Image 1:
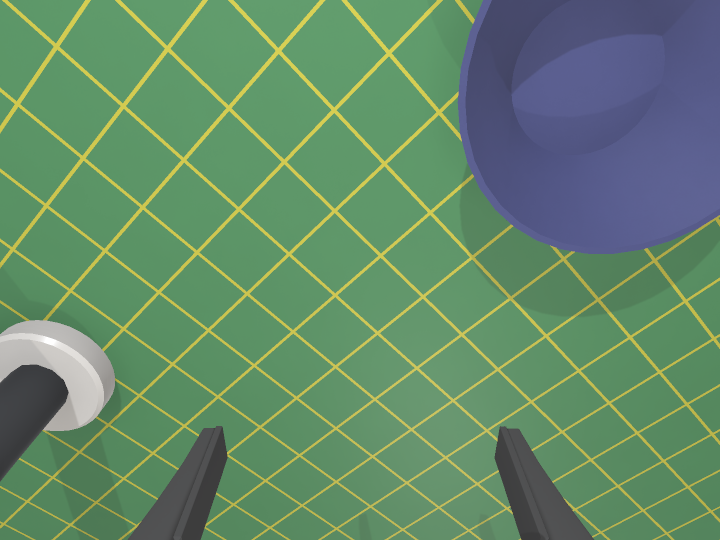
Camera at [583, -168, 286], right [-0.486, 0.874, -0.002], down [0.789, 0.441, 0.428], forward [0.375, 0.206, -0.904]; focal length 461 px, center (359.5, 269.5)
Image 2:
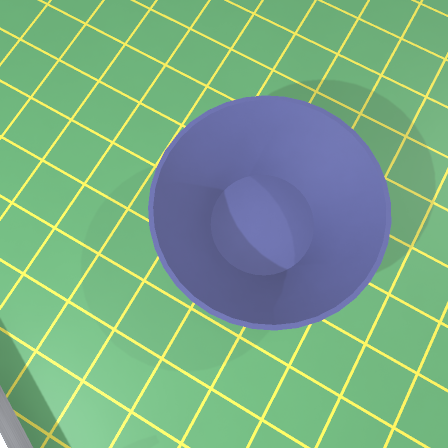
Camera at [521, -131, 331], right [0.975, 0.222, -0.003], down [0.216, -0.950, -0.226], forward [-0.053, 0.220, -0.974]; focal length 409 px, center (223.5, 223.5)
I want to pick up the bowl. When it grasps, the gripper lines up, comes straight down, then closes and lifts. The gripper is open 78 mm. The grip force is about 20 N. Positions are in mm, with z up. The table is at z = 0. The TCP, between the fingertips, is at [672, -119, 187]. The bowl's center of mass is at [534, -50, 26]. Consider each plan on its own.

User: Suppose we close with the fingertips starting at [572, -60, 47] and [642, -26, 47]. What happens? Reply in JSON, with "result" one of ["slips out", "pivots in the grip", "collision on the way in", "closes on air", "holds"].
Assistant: {"result": "pivots in the grip"}

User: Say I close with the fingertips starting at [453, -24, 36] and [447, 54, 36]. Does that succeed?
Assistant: No.
